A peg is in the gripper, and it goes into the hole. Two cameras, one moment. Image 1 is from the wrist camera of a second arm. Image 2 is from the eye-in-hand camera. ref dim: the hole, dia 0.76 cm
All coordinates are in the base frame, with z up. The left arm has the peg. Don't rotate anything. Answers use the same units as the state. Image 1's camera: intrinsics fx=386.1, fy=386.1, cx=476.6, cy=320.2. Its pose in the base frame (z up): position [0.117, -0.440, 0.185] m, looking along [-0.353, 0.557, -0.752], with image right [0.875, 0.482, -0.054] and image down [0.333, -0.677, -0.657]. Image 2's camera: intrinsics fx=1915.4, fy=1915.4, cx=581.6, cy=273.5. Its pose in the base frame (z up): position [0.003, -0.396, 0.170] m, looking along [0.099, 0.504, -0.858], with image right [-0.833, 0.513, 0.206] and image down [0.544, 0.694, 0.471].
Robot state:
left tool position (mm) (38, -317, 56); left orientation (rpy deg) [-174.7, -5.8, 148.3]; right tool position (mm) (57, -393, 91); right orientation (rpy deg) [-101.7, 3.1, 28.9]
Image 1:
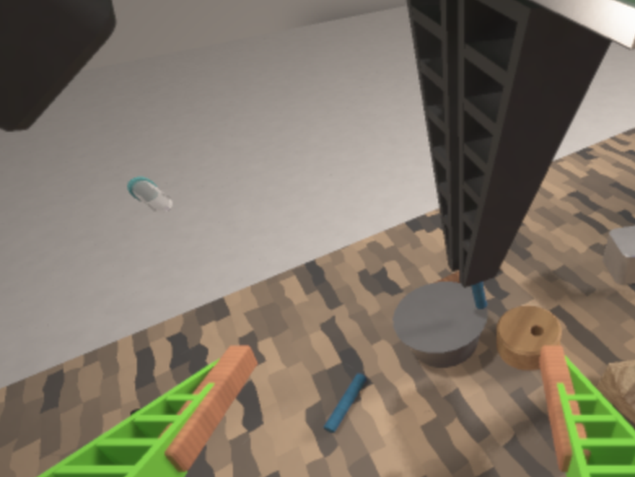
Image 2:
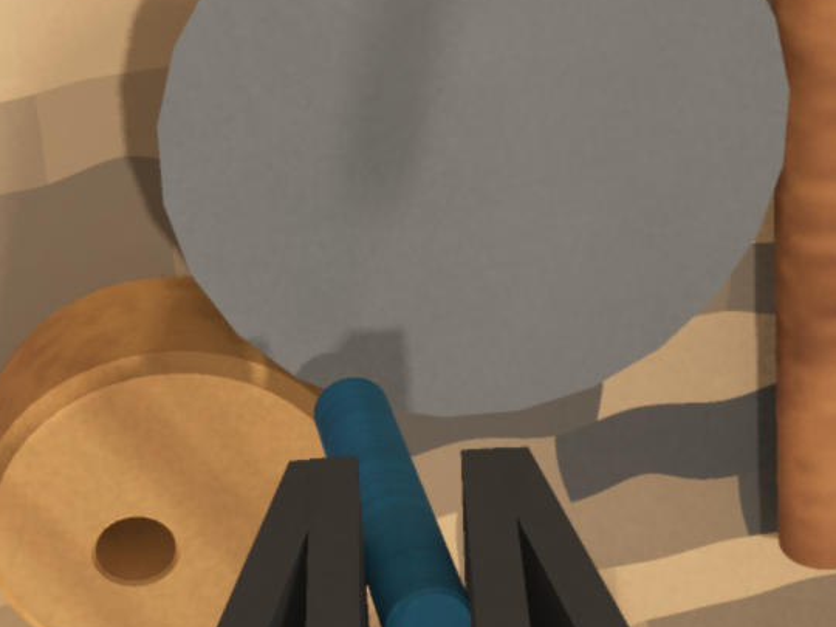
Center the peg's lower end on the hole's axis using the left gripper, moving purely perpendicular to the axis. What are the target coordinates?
(68, -308, 56)
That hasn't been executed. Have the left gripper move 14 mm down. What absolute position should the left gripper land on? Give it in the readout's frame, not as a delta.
(38, -317, 42)
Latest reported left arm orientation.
[-174.7, -5.8, 148.3]
